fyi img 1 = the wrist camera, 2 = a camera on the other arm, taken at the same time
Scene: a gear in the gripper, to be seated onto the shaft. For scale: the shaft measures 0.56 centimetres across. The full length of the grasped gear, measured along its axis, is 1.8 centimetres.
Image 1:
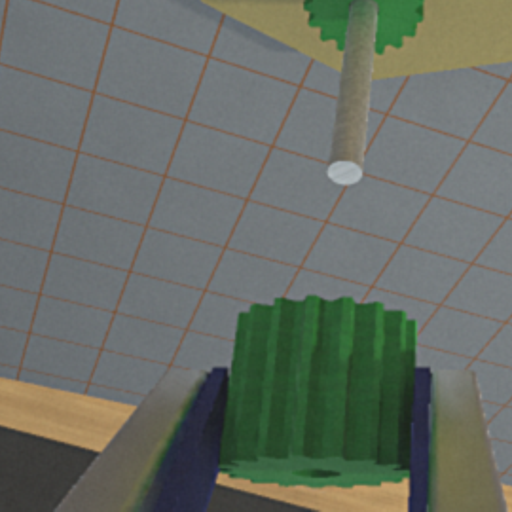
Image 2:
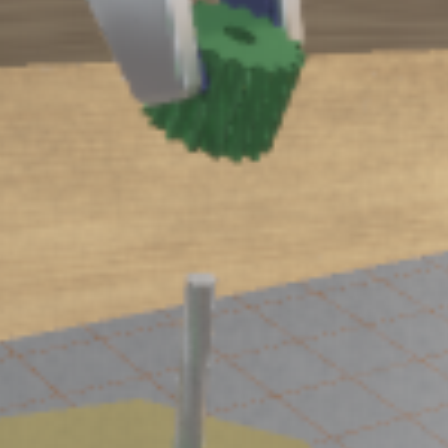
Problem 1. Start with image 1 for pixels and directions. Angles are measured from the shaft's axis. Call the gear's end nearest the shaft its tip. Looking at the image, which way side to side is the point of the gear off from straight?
Left
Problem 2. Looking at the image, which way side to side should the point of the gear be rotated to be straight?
Right
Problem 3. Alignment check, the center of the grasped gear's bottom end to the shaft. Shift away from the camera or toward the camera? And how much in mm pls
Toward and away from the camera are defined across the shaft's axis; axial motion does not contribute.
Away, 1.4 mm
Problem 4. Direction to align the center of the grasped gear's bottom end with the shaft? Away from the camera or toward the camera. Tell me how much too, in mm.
Away, 1.4 mm
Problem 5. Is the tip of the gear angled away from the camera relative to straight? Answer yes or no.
no
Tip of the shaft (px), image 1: (344, 172)
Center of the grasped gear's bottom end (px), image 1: (328, 324)
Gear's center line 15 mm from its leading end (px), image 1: (318, 444)
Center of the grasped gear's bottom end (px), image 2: (207, 125)
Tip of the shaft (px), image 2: (200, 278)
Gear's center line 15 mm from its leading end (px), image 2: (234, 51)
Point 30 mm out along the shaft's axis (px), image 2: (213, 121)
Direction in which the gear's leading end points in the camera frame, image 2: [-0.36, 0.81, 0.45]
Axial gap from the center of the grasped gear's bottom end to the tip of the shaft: 28.9 mm
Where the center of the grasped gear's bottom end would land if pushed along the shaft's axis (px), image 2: (195, 275)
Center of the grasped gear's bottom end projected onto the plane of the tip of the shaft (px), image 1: (346, 167)
